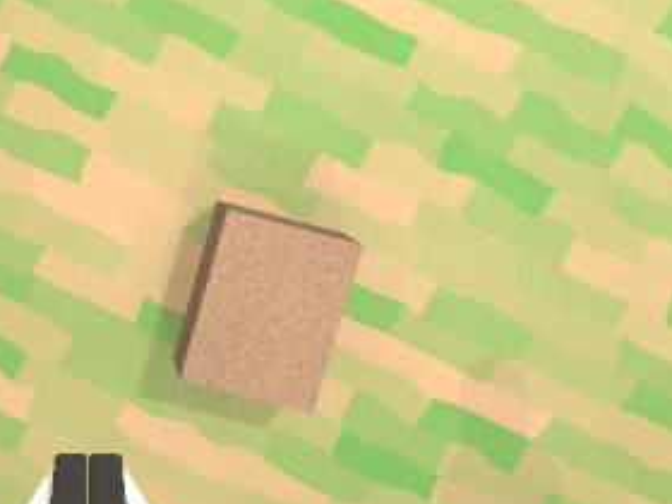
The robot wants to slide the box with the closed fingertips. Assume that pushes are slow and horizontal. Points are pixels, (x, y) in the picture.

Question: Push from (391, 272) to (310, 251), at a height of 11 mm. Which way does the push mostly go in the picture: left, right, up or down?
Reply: left

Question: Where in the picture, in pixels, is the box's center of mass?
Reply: (263, 304)

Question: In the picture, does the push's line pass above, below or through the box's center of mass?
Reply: Above it

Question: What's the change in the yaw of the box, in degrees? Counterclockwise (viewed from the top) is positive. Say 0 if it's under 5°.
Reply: 24
